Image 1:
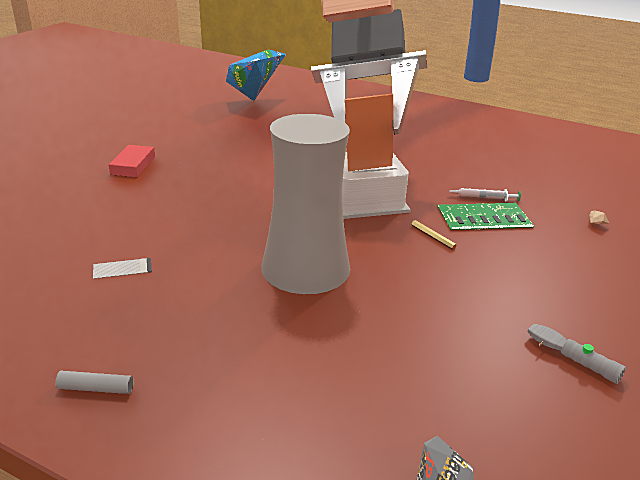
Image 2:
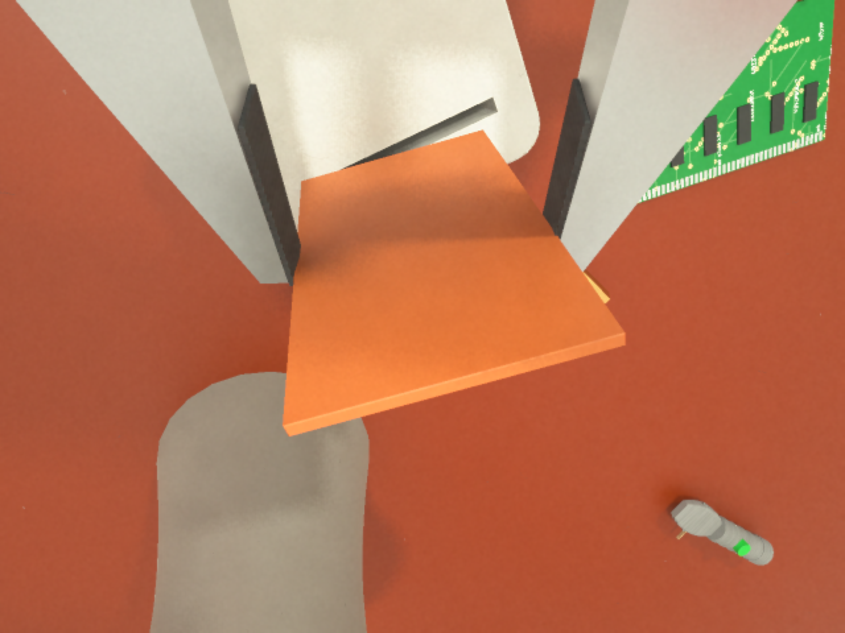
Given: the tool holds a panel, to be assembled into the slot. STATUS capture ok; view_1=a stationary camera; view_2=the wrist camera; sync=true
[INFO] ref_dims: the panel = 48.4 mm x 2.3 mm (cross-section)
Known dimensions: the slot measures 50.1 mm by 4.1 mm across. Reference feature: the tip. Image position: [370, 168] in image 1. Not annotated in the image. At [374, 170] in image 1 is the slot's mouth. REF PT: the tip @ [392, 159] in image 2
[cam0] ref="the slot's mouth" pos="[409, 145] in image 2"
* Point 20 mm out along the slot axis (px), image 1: [376, 153]
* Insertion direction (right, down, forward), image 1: [-0.04, 0.85, 0.53]
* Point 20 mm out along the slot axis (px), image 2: [426, 158]
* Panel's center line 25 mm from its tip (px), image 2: [403, 200]
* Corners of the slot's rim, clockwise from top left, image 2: [319, 179], [493, 96], [497, 112], [326, 193]
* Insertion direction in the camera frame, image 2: [-0.22, -0.42, 0.88]
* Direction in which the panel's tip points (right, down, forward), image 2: [-0.14, -0.58, 0.80]
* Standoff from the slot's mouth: 3.2 mm
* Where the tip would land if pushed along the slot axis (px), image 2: [390, 157]
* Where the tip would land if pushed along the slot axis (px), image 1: [369, 170]

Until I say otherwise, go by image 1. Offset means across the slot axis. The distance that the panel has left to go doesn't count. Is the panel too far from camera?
No

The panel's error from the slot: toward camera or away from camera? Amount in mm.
Toward camera, 2.6 mm.

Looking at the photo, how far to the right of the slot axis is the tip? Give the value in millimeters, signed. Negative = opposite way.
-5.1

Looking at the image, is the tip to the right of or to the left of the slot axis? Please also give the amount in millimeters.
Left, 5.1 mm

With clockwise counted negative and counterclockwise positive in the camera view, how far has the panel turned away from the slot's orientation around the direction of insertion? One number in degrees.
-7°

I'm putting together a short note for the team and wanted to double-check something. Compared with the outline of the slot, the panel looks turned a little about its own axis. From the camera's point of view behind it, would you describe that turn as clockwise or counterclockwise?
Clockwise

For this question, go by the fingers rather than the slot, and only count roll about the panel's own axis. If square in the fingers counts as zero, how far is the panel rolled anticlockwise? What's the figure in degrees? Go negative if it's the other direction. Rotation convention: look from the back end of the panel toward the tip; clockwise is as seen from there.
12

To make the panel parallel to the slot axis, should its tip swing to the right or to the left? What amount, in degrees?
Left, 5°

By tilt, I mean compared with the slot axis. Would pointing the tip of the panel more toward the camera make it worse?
No

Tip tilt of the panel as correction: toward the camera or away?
As correction, the tip should be tilted 10° toward the camera.

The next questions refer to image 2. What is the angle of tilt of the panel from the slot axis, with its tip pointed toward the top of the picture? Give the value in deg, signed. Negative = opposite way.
11
